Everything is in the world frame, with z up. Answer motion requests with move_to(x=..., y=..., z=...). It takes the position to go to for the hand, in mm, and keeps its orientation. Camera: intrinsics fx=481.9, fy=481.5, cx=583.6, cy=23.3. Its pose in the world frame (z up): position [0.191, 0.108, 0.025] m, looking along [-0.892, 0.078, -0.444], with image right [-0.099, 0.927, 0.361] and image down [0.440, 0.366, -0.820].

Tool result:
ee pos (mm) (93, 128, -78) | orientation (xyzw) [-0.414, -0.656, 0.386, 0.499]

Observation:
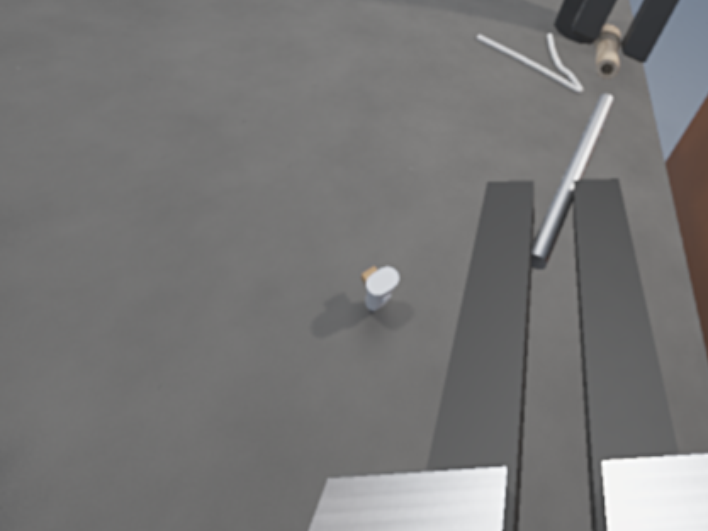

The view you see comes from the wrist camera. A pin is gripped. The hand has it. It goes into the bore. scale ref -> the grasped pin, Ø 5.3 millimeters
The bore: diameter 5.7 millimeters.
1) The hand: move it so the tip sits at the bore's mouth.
move_to(x=63, y=129, z=-83)

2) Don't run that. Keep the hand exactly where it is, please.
move_to(x=93, y=128, z=-78)
